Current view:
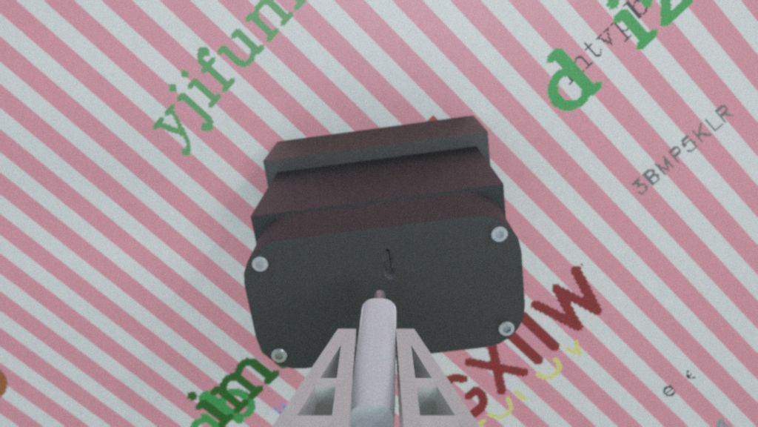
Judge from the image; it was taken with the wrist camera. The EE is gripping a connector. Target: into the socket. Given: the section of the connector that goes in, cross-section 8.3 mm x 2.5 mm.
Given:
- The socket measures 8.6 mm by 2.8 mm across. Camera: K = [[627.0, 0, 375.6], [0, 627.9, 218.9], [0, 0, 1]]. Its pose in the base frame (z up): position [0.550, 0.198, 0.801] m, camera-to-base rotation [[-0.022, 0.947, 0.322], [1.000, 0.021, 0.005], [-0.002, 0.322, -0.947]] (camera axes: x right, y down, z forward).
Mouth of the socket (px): [388, 264]
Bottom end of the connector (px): [379, 305]
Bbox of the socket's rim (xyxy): [382, 249, 395, 279]
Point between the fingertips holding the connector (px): [376, 337]
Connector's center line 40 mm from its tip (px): [372, 410]
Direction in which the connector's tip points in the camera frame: [0.04, -0.34, 0.94]
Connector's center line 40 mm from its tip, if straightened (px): [380, 407]
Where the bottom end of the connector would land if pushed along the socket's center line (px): [379, 275]
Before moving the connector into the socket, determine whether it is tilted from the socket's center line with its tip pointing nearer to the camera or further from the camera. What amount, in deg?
Nearer, 1°
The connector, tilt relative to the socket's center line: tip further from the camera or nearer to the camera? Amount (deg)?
Nearer, 1°
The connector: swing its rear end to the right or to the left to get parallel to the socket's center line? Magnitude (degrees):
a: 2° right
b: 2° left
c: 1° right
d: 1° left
a
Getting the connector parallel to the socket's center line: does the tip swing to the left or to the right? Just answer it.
Left
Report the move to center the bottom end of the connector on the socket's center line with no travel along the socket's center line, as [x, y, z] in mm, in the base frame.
[-3.3, 2.3, 0.0]
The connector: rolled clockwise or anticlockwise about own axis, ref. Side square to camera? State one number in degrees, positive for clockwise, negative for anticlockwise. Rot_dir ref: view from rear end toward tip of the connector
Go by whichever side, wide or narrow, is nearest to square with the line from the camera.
-3
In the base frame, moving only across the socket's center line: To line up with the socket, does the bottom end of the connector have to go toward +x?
No
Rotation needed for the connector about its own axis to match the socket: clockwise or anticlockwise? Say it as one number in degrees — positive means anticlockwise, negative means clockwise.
+8
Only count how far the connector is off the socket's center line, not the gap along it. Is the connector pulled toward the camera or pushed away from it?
pushed
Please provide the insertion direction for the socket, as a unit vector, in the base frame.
[0.00, 0.00, -1.00]
